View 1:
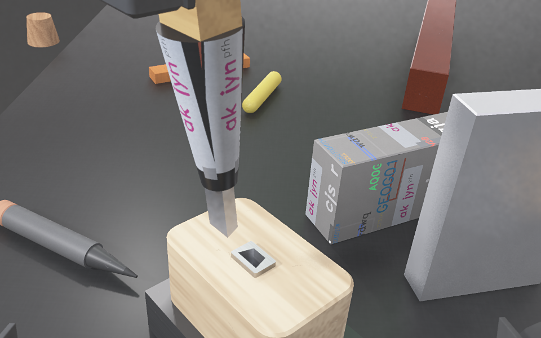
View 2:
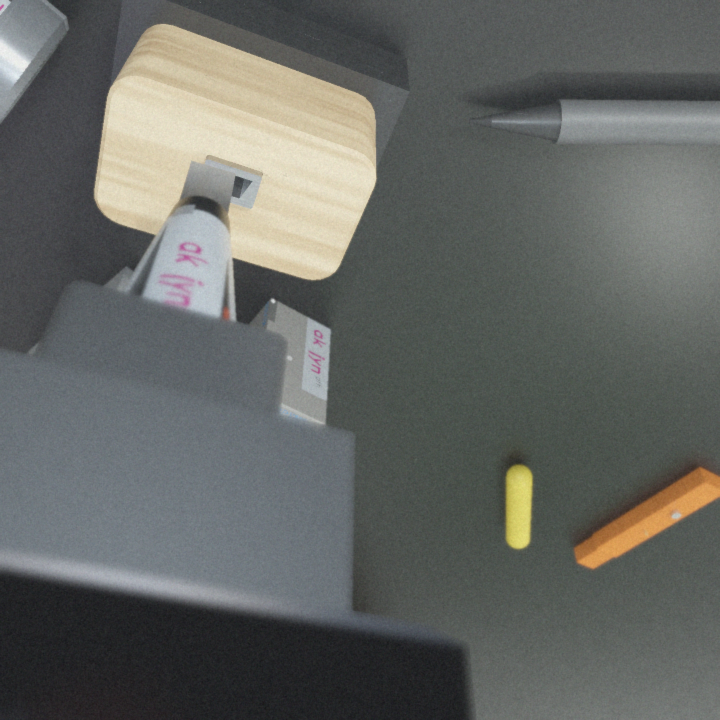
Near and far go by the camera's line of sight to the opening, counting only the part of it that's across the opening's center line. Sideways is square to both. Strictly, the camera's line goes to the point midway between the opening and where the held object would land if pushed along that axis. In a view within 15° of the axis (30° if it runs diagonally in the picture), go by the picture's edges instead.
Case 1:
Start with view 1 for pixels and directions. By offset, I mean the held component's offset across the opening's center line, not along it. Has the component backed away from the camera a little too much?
No

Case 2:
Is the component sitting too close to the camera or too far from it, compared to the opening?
Too close

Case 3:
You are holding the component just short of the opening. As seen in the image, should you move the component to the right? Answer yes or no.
Yes

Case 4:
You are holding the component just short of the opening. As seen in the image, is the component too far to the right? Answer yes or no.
No

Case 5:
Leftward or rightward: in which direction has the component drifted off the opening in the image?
Leftward

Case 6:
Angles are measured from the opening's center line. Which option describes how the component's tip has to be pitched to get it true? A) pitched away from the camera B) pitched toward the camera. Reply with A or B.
B

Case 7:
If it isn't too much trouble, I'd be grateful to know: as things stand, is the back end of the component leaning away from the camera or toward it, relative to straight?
Toward

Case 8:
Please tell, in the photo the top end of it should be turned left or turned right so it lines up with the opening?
right
